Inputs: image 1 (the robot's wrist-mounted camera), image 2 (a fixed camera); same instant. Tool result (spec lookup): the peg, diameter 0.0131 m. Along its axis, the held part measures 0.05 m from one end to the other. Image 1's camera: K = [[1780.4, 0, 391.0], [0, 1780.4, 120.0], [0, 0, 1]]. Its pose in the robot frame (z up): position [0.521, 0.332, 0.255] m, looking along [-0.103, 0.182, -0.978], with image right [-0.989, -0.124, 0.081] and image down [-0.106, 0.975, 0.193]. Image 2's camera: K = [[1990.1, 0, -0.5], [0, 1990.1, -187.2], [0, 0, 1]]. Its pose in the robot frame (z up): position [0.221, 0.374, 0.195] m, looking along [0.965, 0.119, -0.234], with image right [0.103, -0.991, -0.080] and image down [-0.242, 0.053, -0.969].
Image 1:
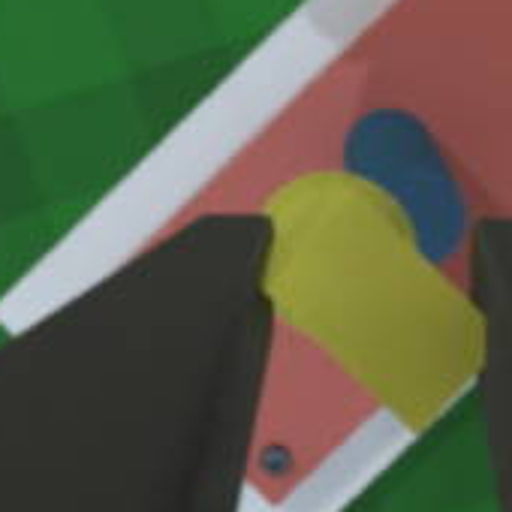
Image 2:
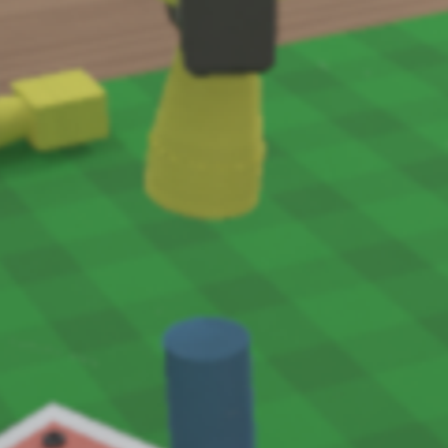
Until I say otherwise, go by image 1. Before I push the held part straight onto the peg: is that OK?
No. Tilt the held part's tail end 3° left and 9° toward the bottom of the picture, pivoting on its leading end. Move the held part 11 mm right and 2 mm toward the bottom of the picture. Then push it straight on.
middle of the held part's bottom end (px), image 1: [329, 248]
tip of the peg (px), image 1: [413, 219]
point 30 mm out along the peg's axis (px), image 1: [439, 289]
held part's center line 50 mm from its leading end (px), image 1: [386, 314]
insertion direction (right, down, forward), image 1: [-0.08, -0.19, 0.98]
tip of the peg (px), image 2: [206, 338]
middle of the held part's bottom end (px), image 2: [200, 192]
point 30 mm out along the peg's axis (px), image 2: [194, 153]
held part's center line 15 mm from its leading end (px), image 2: [211, 103]
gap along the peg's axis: 19 mm
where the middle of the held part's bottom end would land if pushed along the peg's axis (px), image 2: [207, 302]
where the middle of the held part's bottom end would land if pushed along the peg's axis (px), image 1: [322, 208]
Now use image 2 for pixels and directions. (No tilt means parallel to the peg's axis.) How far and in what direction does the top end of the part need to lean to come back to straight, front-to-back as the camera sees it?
2° away from the camera
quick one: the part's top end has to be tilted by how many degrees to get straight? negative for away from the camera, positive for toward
-2°
